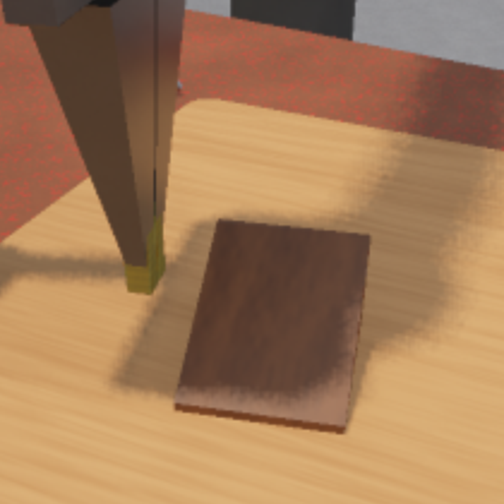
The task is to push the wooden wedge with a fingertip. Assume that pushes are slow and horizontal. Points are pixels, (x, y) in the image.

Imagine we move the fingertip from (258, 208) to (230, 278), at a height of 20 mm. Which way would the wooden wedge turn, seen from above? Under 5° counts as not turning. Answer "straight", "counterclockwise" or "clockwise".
counterclockwise
